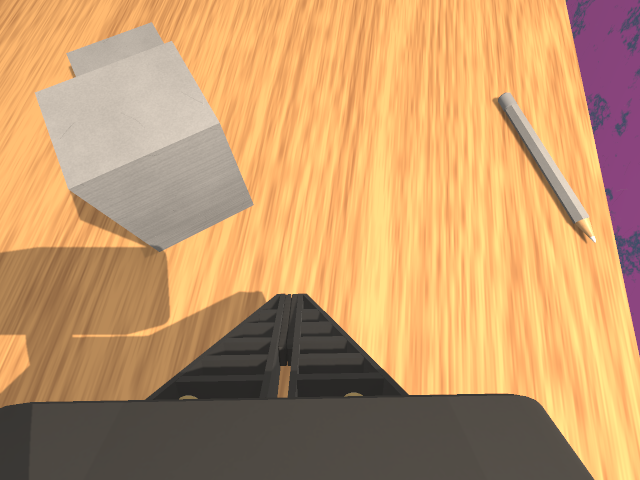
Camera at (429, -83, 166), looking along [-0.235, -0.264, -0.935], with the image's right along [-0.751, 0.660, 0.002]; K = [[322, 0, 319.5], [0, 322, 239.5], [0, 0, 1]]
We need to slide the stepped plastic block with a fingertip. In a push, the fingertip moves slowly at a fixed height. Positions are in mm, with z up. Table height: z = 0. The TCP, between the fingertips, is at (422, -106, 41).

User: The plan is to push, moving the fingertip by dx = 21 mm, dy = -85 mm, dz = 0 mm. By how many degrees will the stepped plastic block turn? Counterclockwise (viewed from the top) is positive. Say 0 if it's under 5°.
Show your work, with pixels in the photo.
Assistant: The push goes from (292, 301) to (132, 188).
In the photo, it goes mostly left.
The center of mass is at (156, 136). Projected to the push's height, it's at (140, 114).
The push's line passes below the center of mass.
Pushing left, below the center of mass, turns it clockwise.
Answer: -9

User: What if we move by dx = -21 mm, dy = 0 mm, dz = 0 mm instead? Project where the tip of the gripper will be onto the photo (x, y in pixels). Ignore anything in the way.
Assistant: (332, 267)

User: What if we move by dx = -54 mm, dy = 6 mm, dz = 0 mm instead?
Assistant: (401, 228)

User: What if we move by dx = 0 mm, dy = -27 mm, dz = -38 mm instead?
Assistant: (265, 275)

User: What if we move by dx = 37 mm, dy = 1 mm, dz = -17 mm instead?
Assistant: (228, 371)

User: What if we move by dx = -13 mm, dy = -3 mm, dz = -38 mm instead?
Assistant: (314, 293)
